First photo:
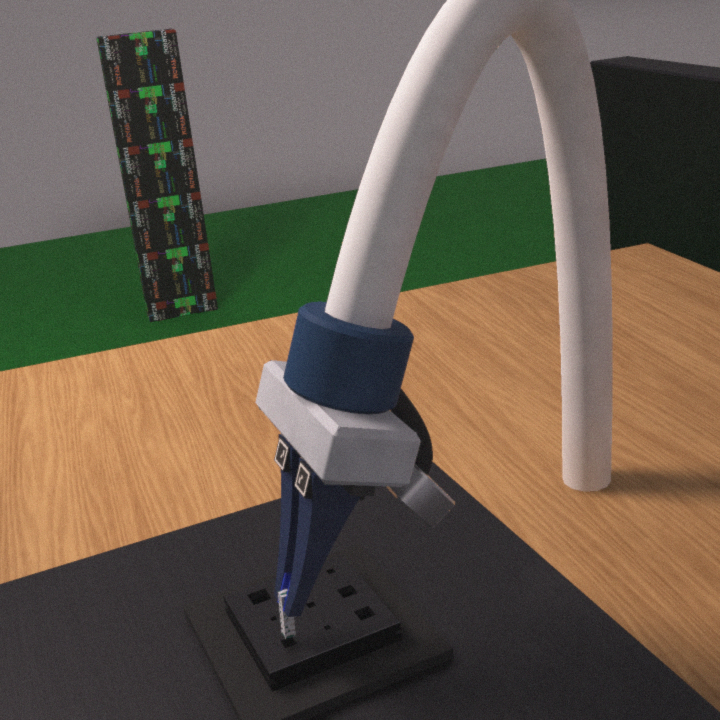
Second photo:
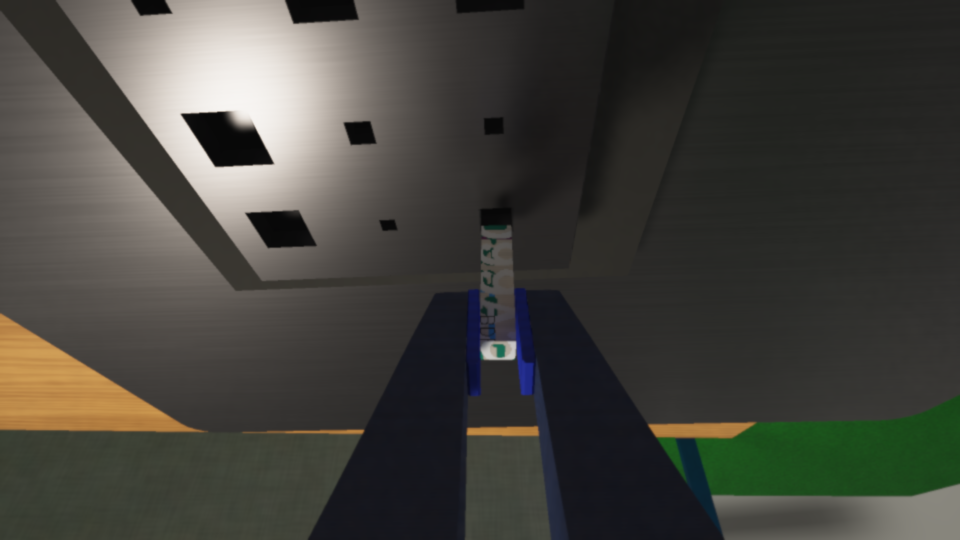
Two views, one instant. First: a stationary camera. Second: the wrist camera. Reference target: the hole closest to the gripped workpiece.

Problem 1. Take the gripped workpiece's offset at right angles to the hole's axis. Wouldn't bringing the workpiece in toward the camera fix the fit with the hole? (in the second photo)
No
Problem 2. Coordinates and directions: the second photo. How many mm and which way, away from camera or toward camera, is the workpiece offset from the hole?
1 mm toward the camera.
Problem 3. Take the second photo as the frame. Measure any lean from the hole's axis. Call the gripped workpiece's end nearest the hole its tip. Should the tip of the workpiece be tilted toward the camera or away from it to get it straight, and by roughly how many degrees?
Toward the camera, 2°
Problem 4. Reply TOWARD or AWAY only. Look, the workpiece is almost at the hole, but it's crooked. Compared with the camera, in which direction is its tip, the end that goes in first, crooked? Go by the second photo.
AWAY
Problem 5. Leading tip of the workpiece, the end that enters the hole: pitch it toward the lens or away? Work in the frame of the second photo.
Toward the lens
